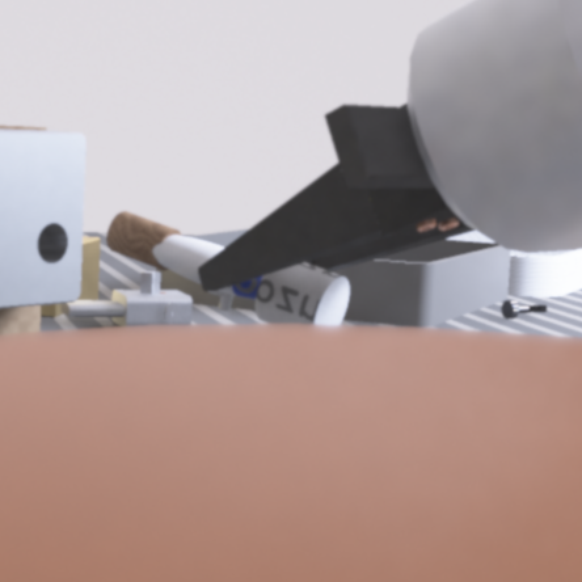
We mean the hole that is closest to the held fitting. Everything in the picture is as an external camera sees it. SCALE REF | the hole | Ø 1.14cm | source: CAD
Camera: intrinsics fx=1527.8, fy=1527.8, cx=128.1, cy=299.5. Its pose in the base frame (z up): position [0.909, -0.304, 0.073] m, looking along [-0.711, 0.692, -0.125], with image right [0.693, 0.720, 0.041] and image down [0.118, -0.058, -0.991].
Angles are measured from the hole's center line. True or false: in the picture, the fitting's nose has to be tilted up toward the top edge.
False
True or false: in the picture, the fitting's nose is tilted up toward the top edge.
True
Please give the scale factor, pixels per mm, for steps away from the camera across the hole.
2.7
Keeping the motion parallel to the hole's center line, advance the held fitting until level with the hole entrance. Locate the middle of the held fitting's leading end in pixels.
(45, 221)
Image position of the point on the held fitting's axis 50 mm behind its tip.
(283, 292)
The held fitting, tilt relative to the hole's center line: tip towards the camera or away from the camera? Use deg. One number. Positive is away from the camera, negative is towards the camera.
-15
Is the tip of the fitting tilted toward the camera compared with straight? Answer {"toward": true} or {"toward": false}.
{"toward": true}
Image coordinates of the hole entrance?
(52, 243)
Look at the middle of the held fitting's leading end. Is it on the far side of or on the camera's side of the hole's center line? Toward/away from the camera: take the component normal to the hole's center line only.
Camera's side
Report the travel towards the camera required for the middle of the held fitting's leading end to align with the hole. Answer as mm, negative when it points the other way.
-3.8
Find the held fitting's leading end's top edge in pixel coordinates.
(124, 211)
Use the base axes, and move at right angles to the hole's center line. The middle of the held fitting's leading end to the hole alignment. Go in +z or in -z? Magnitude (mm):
-z, 6.0 mm
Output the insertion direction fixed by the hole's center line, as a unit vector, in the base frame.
[-1.00, 0.00, 0.00]
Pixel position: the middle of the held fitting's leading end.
(118, 230)
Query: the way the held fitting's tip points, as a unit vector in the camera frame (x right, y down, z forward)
[-0.81, -0.32, 0.49]
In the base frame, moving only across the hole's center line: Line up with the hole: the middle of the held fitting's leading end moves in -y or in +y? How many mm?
+y, 3.1 mm
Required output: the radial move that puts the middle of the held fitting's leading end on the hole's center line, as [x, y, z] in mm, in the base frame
[0.0, 3.1, -6.0]
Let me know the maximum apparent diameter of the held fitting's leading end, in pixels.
40 px
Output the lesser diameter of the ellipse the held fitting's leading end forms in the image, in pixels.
20 px
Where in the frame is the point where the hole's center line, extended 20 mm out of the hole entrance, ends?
(102, 250)
